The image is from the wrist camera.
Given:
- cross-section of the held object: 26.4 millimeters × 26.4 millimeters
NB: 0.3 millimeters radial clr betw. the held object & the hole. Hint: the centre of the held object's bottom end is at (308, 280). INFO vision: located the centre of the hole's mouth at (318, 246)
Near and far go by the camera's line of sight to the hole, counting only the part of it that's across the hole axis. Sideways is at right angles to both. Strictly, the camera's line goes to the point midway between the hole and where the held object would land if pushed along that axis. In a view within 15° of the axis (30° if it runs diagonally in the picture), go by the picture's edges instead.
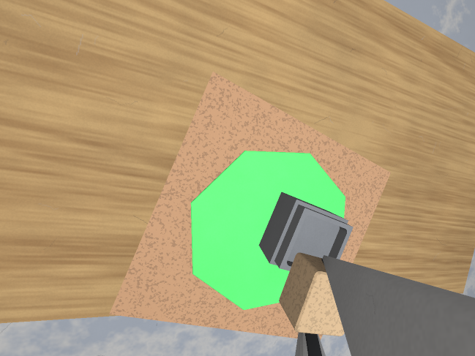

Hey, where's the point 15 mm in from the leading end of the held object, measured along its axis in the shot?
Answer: (324, 298)

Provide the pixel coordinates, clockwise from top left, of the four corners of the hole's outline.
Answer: (306, 213), (348, 229), (328, 276), (285, 264)

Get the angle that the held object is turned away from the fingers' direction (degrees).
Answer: 23°

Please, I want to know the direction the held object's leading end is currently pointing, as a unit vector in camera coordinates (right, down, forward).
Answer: [-0.35, -0.11, 0.93]

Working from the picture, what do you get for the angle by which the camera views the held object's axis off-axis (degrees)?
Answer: 41°

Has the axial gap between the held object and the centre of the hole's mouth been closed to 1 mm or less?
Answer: Yes

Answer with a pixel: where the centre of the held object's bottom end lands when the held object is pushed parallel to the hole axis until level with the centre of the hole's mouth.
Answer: (308, 280)

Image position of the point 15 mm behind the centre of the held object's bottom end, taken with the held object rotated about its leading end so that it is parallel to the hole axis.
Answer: (324, 299)

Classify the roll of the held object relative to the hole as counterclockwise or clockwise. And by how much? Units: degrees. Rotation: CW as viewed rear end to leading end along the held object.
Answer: Counterclockwise, 2°

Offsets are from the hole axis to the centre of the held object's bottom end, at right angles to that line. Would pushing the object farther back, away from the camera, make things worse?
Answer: Yes

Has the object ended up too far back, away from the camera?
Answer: Yes

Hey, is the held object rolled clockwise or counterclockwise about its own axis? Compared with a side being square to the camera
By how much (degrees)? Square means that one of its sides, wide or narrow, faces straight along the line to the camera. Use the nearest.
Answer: Counterclockwise, 29°

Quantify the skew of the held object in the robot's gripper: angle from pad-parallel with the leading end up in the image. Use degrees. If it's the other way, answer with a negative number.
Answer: 0

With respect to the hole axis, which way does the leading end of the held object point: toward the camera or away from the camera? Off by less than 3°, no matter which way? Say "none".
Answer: none
